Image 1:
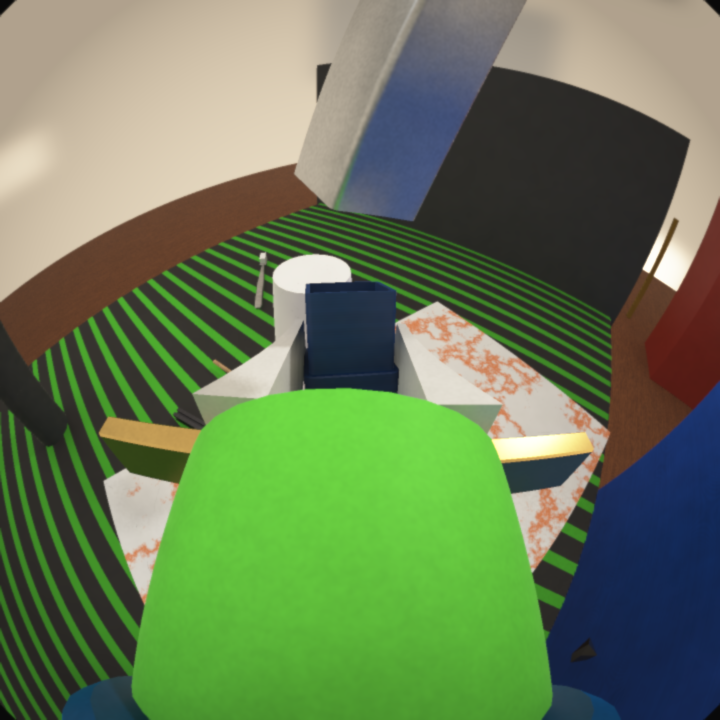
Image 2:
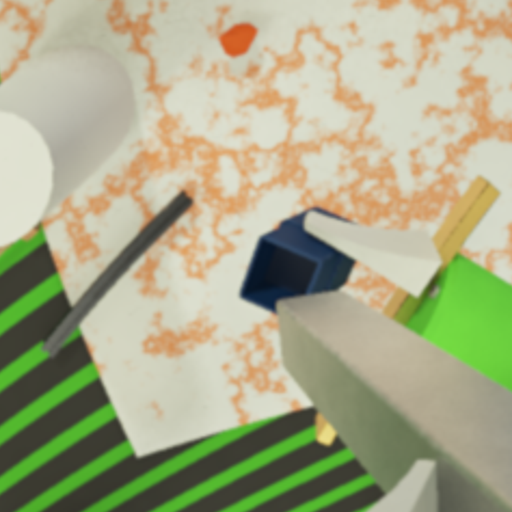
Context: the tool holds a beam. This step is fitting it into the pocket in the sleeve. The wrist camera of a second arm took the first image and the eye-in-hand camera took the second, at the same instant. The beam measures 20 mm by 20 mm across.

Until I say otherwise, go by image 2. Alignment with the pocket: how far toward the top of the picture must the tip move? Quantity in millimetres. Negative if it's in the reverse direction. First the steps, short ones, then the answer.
Tip at [313, 329], pocket at [278, 279]
Gap along the axis ≈ 22.1 mm
Pushed straight in, it lands at [334, 307]
Its miss has a component of 34.1 px toward the bottom of the picture
Scale that way ≈ 3.08 px/mm
Offset = 34.1 / 3.08 = 11.1 mm
Answer: 11.1
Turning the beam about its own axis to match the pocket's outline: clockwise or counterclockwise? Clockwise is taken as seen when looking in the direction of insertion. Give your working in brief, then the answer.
Across its tip, its midline runs from [279, 335] to [346, 323]
Matched to the pocket, that would run from [281, 319] to [344, 338]
So it's rolled about 26° counterclockwise
Answer: clockwise
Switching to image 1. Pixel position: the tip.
[353, 194]
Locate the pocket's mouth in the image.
[346, 286]
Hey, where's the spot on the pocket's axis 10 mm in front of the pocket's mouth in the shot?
[346, 250]
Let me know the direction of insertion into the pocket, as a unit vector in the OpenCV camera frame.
[0.00, 0.94, 0.35]
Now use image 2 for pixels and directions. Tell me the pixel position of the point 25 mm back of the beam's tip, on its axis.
[337, 350]
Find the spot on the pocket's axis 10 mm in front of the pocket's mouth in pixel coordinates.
[267, 287]
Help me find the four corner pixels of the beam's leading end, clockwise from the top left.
[276, 300], [345, 289], [348, 356], [282, 369]
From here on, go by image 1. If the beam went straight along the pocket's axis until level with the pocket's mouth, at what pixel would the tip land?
[353, 298]
